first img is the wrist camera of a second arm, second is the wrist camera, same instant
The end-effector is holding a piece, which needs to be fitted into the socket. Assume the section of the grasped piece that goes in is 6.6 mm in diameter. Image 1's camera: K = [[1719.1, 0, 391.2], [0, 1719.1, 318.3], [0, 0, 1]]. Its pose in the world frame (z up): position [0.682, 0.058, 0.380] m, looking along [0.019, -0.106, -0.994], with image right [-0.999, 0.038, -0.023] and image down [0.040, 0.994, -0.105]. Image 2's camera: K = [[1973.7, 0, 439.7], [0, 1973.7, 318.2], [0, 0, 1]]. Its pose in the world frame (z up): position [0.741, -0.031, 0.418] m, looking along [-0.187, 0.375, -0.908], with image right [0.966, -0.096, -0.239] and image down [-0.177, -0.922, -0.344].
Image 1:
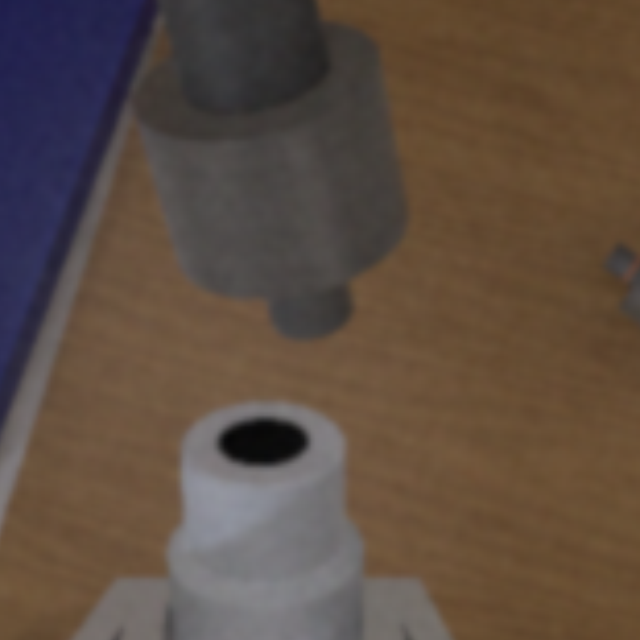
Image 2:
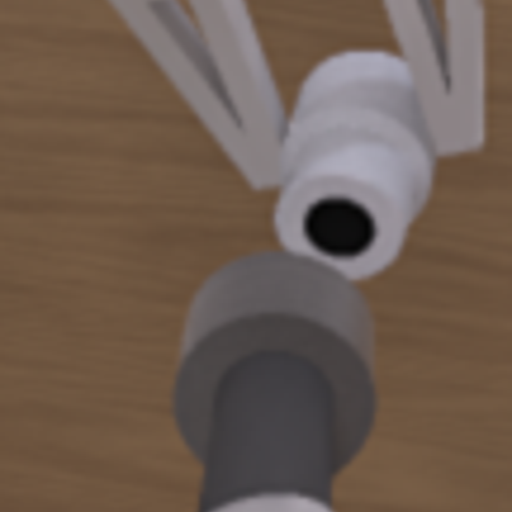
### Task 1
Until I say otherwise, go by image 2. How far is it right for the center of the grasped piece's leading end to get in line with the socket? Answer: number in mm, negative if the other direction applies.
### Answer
3.3
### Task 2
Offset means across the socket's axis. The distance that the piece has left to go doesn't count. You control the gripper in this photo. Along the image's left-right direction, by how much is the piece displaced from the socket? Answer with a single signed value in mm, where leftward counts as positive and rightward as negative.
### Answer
+3.3 mm
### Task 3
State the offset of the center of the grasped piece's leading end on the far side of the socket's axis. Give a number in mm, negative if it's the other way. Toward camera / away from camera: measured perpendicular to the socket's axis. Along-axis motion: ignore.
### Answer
2.5
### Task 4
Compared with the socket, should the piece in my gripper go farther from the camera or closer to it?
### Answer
It should go closer to the camera.
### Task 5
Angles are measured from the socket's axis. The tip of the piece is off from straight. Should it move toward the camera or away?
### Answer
toward
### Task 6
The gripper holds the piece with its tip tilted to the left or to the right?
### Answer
The tip is tilted to the left.
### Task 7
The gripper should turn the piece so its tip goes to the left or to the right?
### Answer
So the tip goes to the right.
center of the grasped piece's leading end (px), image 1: x=313, y=316
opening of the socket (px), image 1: x=263, y=441
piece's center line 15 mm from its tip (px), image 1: x=273, y=149
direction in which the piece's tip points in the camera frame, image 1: [0.17, 0.80, 0.57]
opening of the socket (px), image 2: x=339, y=227
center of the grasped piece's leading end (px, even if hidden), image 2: x=283, y=301
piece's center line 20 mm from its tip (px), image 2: x=275, y=399
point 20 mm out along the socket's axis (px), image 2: x=306, y=345
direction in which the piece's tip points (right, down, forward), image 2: [-0.03, -0.44, 0.90]
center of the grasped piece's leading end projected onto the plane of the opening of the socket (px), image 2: x=302, y=238
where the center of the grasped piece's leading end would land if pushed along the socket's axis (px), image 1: x=314, y=438
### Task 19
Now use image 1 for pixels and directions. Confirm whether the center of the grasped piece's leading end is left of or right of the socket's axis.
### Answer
right
